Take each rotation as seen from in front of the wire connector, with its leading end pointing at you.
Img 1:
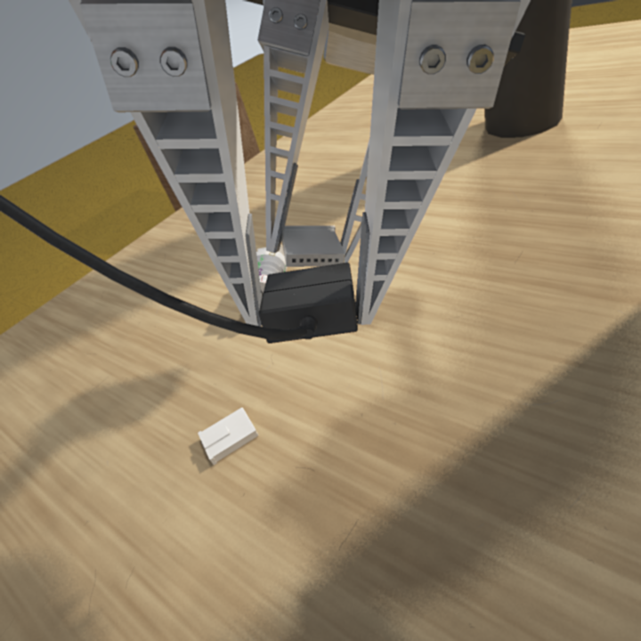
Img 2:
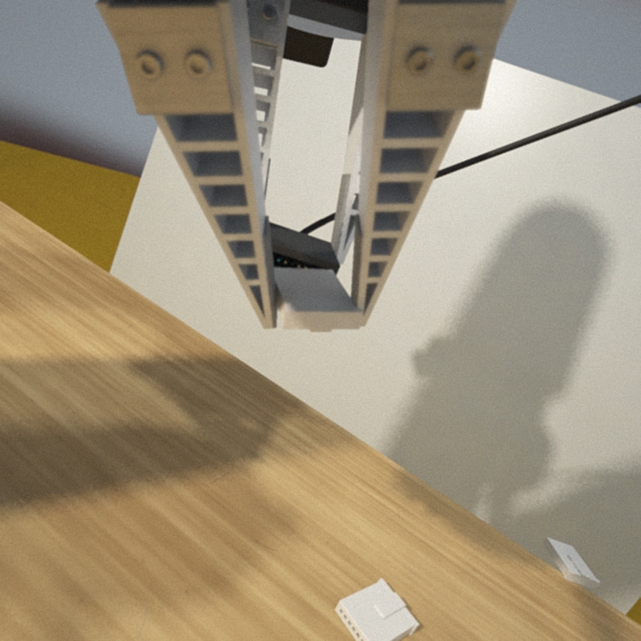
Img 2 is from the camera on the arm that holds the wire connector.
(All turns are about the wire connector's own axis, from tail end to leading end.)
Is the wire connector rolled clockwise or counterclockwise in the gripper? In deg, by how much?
10° counterclockwise
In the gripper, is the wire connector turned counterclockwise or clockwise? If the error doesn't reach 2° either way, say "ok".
counterclockwise
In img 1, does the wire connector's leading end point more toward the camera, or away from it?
toward
